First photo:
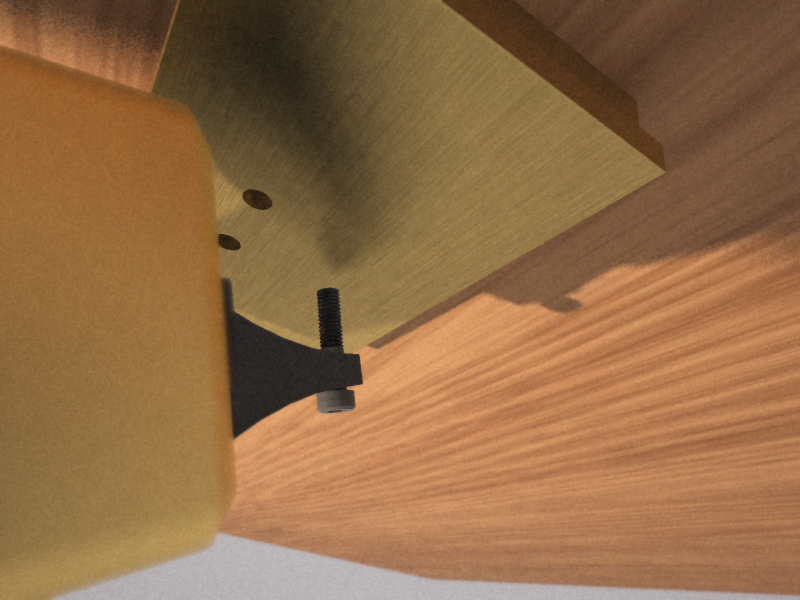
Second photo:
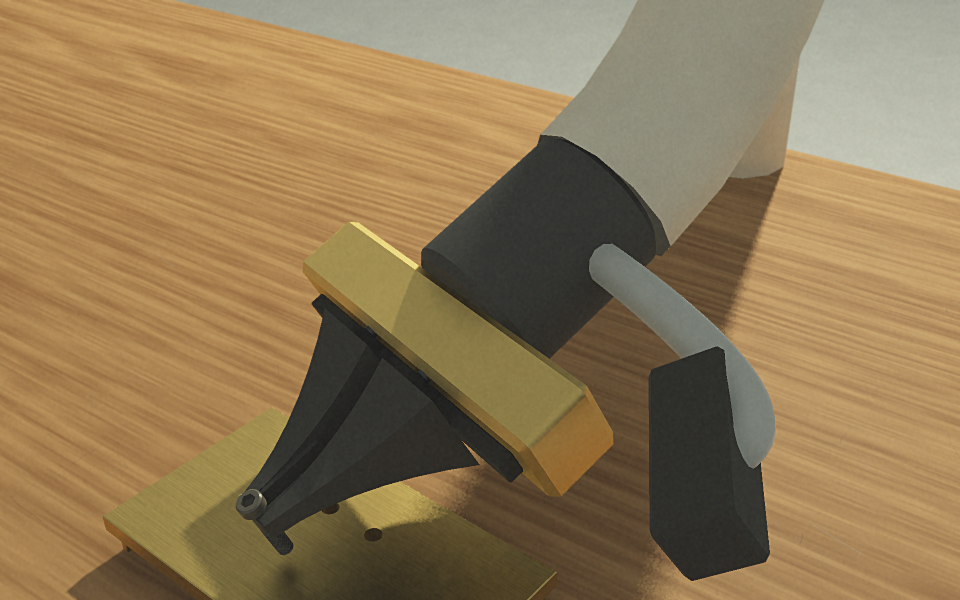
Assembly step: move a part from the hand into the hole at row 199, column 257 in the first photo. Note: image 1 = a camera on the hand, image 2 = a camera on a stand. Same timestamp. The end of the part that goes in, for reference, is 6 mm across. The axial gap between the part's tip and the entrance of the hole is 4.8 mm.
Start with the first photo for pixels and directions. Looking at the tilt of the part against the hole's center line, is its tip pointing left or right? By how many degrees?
18° left
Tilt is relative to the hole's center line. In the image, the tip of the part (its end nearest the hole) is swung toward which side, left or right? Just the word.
left
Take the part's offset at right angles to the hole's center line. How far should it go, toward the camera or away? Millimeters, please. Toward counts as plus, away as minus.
+21.6 mm
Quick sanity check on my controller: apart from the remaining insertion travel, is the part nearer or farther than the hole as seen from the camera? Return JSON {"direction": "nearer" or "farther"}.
{"direction": "farther"}
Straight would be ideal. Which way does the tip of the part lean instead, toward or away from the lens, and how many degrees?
Toward the lens, 9°
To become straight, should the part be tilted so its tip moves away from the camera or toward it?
It should be tilted so its tip moves away from the camera.
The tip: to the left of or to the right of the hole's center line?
Right
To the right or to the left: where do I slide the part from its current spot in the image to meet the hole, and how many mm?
To the left, 21.9 mm
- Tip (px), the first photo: (327, 291)
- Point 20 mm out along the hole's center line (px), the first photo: (229, 275)
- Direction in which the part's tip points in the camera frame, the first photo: [-0.11, -0.95, 0.29]
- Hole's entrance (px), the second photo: (373, 534)
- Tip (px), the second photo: (285, 548)
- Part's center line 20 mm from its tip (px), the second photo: (261, 517)
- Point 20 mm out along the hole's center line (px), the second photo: (369, 492)
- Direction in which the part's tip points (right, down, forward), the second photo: [0.28, 0.66, 0.69]
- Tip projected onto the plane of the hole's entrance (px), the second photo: (287, 557)
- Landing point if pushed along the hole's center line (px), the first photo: (331, 275)
